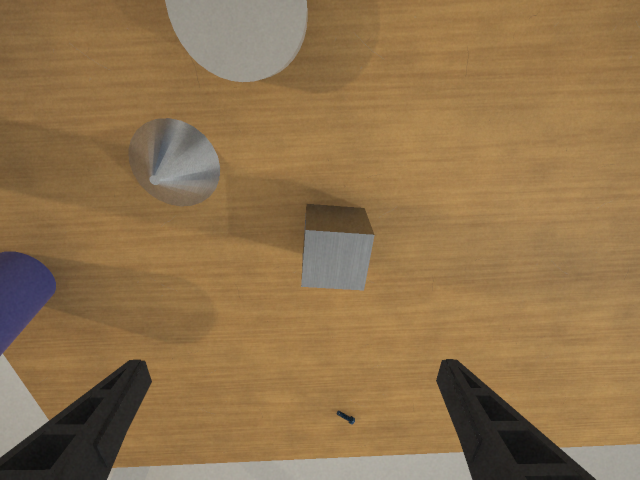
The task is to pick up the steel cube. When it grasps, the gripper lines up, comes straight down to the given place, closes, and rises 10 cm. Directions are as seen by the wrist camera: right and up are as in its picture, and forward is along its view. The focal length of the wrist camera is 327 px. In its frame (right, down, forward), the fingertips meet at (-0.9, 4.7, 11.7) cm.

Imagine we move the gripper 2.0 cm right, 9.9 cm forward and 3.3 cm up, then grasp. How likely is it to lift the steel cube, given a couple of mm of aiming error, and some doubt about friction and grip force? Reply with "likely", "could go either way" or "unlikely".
unlikely

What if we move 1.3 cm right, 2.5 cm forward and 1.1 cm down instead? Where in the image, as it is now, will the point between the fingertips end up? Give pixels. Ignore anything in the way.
(331, 371)

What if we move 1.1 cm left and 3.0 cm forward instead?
(276, 343)

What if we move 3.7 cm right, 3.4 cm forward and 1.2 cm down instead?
(381, 366)

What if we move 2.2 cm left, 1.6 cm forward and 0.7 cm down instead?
(244, 372)

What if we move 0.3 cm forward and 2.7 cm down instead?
(296, 441)

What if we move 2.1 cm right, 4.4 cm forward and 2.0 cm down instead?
(344, 374)
